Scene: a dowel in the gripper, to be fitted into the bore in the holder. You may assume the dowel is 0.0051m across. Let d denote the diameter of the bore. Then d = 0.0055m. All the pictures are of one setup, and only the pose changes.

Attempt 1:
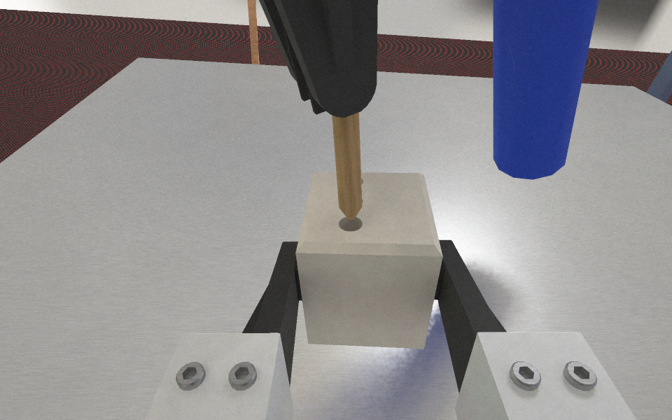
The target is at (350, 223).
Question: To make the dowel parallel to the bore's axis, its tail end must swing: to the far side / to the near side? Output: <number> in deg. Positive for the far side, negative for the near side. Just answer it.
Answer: -5

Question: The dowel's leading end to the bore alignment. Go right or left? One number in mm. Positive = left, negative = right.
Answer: +0.2

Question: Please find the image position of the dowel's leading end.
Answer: (351, 217)

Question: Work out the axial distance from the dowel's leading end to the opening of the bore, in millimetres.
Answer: 2.8 mm

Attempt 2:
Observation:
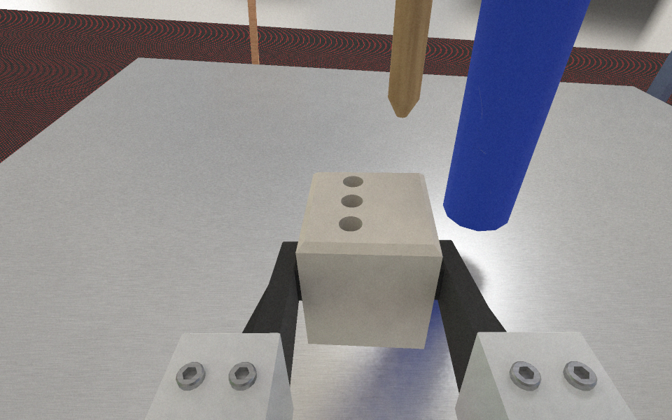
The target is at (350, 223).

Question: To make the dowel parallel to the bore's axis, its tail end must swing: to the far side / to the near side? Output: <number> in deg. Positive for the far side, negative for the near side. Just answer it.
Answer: -2

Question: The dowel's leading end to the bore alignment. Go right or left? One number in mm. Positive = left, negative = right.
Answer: +9.2

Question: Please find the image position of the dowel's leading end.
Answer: (401, 115)

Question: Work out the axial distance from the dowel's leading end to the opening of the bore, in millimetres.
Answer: 28.7 mm

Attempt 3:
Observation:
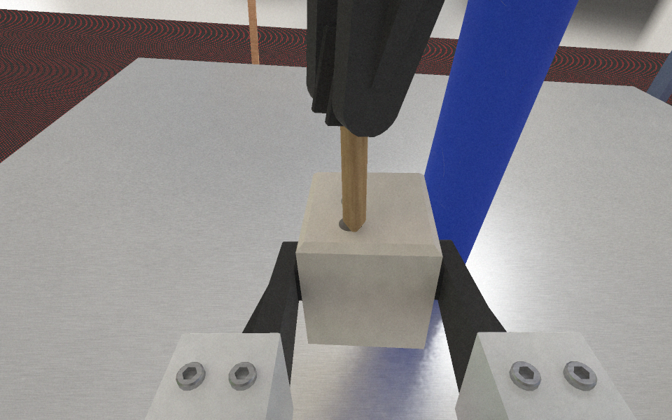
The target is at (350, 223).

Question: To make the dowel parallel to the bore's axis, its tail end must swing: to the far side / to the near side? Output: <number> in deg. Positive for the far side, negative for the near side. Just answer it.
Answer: 0

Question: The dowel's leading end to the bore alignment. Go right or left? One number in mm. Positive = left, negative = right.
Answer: +0.9

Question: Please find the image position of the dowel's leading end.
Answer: (354, 229)

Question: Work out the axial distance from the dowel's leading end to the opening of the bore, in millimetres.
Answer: 0.2 mm

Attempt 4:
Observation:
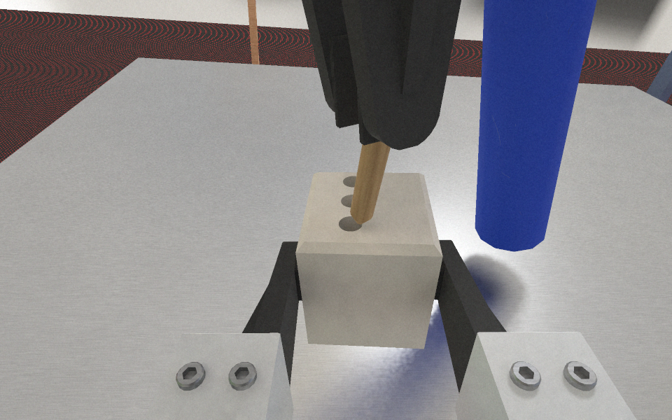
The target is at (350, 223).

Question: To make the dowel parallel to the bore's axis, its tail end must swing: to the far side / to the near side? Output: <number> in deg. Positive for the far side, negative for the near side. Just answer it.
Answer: +12

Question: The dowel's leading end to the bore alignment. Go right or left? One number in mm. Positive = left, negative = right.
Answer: +2.1

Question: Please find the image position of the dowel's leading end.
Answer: (359, 221)

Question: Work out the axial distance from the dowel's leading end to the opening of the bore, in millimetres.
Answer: 1.4 mm

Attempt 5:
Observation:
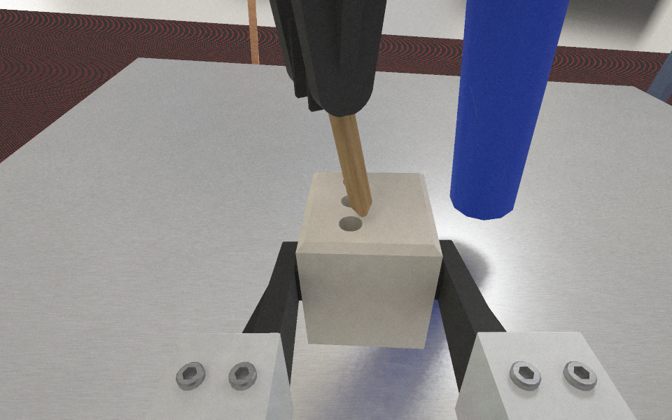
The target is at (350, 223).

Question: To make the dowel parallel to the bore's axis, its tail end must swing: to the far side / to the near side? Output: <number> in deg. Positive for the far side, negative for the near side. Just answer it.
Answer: -7

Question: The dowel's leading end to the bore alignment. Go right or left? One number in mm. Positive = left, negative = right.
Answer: +3.0

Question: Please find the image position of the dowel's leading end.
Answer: (363, 214)

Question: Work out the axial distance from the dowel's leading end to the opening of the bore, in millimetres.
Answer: 2.2 mm

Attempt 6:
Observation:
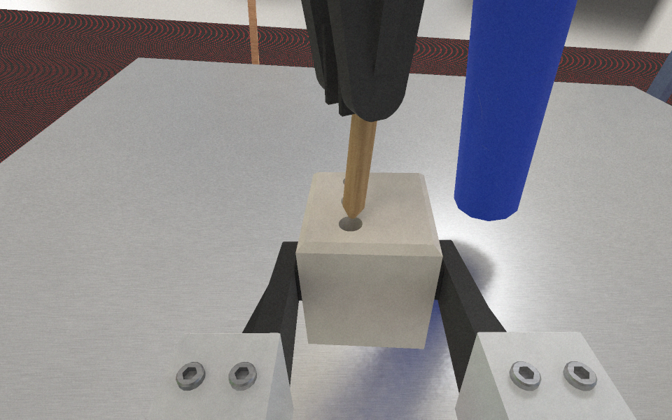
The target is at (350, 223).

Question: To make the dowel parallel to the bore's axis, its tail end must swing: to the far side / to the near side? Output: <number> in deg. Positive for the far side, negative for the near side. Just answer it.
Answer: -3

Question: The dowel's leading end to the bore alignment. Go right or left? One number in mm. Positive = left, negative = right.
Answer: +0.4

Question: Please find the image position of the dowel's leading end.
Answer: (352, 216)

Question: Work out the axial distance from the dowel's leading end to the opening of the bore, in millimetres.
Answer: 0.5 mm

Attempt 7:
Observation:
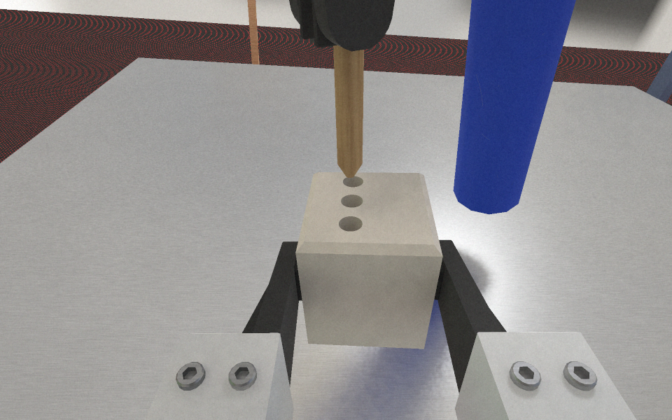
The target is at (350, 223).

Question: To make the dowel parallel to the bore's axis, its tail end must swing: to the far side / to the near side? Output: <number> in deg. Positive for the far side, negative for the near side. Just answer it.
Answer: 0

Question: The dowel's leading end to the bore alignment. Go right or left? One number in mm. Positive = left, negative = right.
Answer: 0.0

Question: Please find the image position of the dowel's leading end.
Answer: (350, 175)

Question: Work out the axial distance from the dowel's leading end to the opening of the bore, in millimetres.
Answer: 13.1 mm

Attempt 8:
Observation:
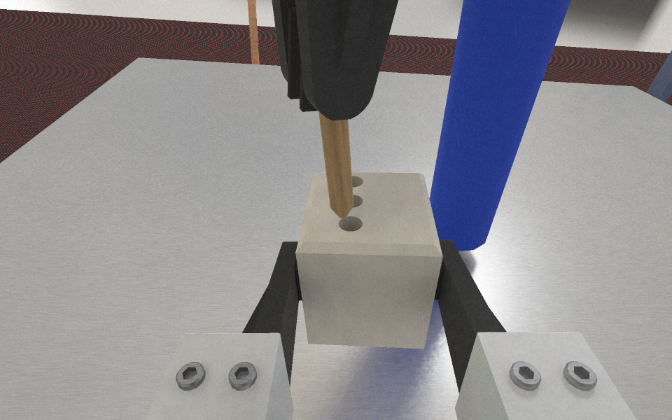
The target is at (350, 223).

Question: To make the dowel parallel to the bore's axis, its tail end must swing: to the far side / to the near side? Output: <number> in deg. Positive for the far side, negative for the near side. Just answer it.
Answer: +2

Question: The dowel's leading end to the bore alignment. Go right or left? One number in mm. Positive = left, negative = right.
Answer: -1.7

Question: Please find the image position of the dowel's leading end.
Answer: (342, 215)

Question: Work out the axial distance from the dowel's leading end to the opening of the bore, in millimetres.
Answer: 3.5 mm
